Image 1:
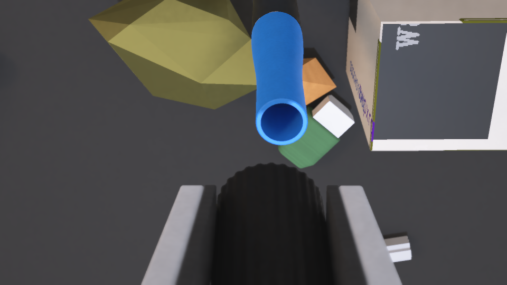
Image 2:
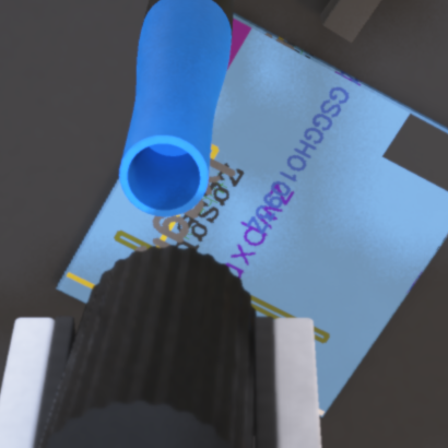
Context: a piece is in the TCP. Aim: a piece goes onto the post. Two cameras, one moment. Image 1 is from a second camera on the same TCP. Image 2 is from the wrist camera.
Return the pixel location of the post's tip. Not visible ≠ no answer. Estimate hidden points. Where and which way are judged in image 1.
[281, 122]
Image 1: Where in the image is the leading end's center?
[269, 206]
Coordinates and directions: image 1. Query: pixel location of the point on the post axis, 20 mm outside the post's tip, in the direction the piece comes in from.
[284, 171]
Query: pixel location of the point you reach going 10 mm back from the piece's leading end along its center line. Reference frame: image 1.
[271, 248]
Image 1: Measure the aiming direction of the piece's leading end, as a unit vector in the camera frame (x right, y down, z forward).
[0.00, -0.54, 0.84]
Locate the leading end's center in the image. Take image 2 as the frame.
[170, 325]
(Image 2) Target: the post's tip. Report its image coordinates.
[163, 177]
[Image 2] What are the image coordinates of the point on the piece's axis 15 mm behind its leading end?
[157, 398]
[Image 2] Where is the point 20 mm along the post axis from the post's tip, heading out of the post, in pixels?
[151, 252]
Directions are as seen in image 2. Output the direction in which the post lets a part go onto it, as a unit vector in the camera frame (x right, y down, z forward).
[0.01, -0.38, 0.92]
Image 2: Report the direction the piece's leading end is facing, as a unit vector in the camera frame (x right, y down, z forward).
[0.03, -0.30, 0.95]
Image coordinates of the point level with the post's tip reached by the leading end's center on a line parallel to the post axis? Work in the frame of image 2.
[187, 187]
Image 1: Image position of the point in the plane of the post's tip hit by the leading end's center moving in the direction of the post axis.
[268, 117]
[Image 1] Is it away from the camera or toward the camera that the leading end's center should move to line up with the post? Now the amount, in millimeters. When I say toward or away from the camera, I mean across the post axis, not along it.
Away, 1.4 mm
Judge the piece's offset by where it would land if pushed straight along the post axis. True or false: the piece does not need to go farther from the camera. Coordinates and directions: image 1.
False
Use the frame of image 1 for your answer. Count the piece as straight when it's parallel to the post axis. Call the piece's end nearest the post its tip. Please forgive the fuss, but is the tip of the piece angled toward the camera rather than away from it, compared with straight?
Yes
